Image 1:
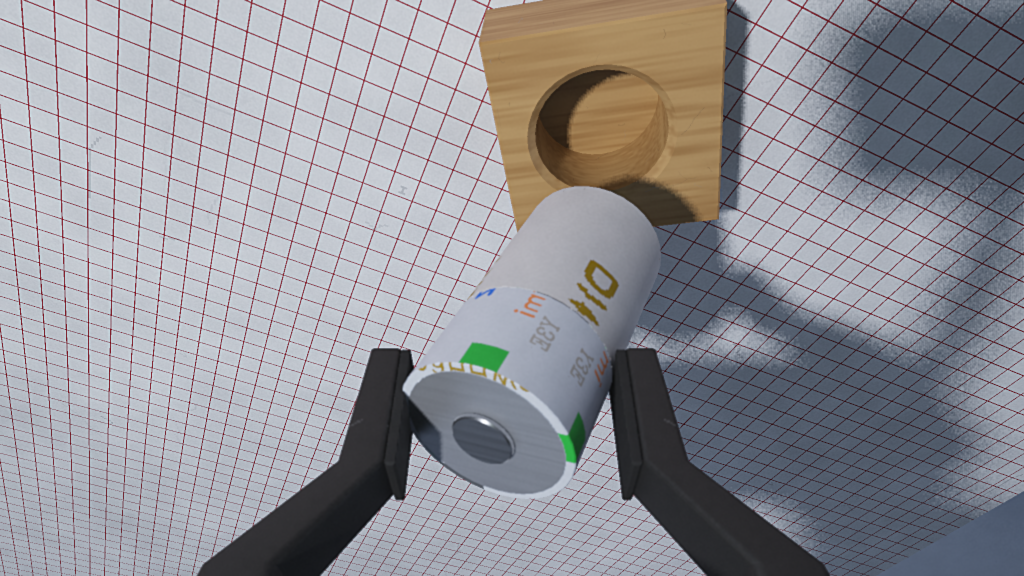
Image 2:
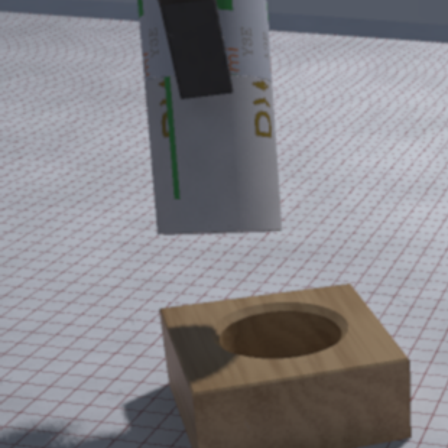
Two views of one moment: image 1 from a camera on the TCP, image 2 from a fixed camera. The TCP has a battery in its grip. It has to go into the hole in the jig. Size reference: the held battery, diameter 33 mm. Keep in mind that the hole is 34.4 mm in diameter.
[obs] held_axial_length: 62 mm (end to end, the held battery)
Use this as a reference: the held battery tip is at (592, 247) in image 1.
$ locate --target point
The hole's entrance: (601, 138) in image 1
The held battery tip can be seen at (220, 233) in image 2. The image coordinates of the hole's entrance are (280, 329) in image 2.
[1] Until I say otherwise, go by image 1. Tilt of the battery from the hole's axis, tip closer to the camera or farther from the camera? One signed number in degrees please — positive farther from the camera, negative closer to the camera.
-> 5
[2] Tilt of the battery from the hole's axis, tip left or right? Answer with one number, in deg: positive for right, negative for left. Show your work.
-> Tip at (592, 247)
50 mm back along its center line: (509, 392)
If it were straight, that would be at (605, 412)
The difference has a component of 93.6 px left
At about 5.48 px/mm, that's 93.6 / 5.48 = 17.1 mm
Its tail end leans asin(17.1 / 50) = 20° that way, so its tip points right
=> 20
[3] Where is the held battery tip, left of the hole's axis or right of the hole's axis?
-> Left
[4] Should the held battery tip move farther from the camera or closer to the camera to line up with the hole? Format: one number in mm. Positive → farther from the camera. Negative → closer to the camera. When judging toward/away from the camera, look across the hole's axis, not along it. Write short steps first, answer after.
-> Image 1: tip at (592, 247), hole at (601, 138)
Image 2: tip at (220, 233), hole at (280, 329)
Let g be the gap along the axis, d the offset away from image 1's camera, and s the offset to the right in image 1
s ≈ -4.9 mm
In image 1 it looks 24.8 mm out along the axis: 0.46 g + 0.89 d + 0.03 s = 24.8
In image 2 it looks 26.9 mm out along the axis: 0.91 g - 0.08 d - 0.41 s = 26.9
Solving: g = 28.5 mm, d = 13.3 mm
=> -13.3
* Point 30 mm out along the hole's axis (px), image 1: (609, 201)
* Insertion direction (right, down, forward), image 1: [0.04, -0.65, 0.76]
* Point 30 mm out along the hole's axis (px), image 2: (273, 229)
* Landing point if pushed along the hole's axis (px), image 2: (230, 328)
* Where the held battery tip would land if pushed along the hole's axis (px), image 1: (587, 185)
